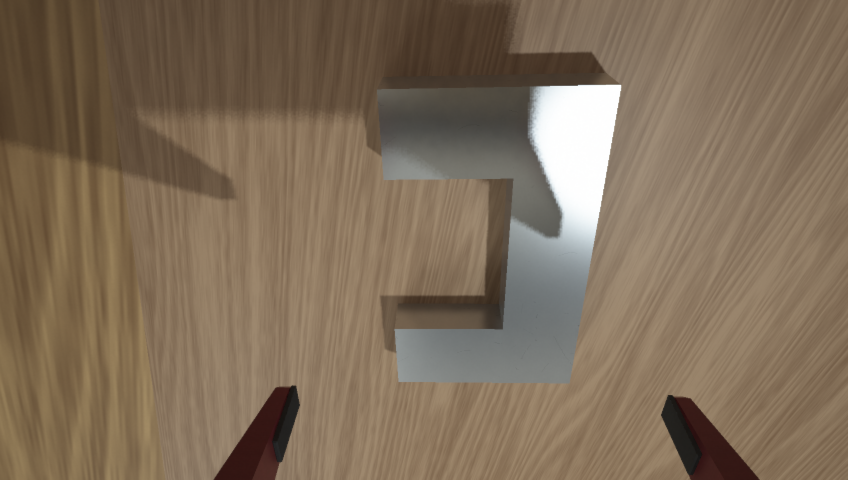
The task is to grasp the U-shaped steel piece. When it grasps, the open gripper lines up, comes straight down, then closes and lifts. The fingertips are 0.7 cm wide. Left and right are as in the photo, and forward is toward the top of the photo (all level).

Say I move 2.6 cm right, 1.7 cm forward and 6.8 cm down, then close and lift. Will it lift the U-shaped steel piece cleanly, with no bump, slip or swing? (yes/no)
yes

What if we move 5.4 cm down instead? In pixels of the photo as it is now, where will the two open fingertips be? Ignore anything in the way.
[337, 275] and [605, 280]

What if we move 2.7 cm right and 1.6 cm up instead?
[399, 450] and [814, 463]
